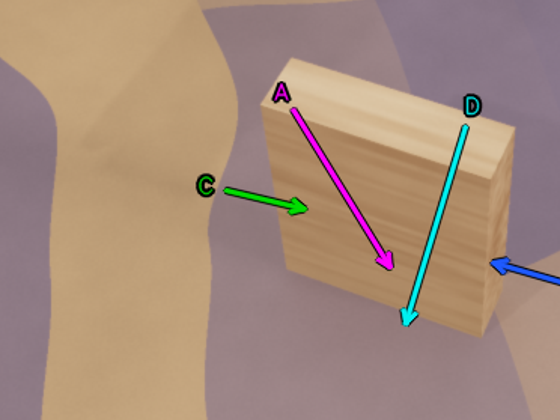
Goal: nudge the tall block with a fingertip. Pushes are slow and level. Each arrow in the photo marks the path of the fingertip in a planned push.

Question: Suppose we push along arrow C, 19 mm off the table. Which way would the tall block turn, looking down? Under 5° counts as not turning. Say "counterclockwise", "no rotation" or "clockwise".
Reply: no rotation
